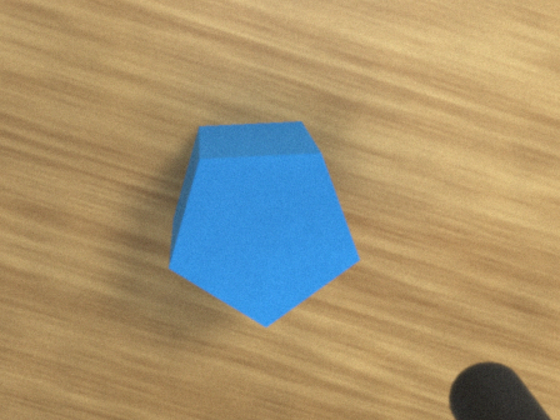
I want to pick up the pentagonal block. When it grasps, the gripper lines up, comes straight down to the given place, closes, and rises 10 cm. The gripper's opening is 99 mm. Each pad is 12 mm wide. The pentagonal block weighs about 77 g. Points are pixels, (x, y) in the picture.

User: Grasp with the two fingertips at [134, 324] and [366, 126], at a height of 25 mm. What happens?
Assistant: It's held firmly, and lifts cleanly.
